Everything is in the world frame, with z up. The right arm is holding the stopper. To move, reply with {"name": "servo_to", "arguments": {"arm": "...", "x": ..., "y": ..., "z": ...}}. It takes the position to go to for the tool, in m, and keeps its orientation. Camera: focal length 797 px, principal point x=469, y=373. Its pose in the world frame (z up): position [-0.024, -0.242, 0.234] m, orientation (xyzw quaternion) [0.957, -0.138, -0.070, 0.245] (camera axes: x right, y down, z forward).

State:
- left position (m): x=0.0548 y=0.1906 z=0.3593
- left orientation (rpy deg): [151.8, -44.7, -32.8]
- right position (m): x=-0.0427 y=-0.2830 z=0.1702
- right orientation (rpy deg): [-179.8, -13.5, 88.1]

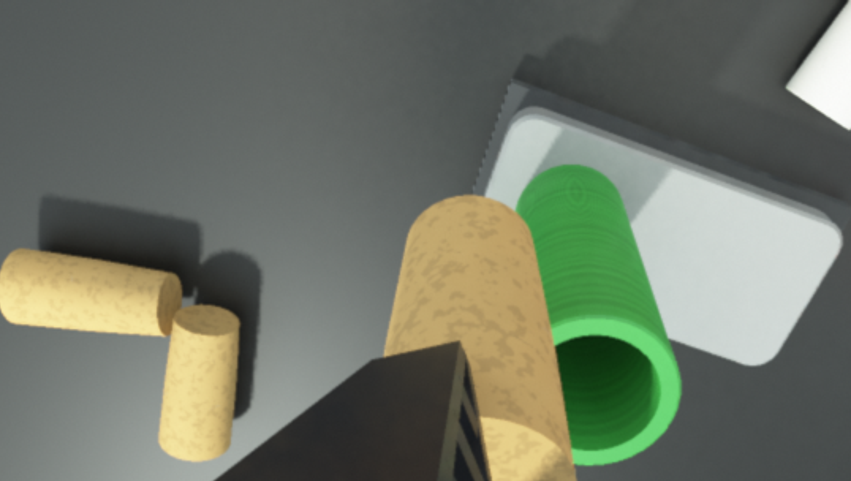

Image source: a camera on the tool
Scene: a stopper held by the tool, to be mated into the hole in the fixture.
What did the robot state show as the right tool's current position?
x=-0.0427 y=-0.2830 z=0.1702
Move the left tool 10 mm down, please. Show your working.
Now at x=0.0548 y=0.1906 z=0.3593
Move by x=0.0000 y=0.0000 z=-0.0100
x: 0.0548 + 0.0000 = 0.0548
y: 0.1906 + 0.0000 = 0.1906
z: 0.3593 - 0.0100 = 0.3493
So: {"name": "servo_to", "arguments": {"arm": "left", "x": 0.0548, "y": 0.1906, "z": 0.3493}}
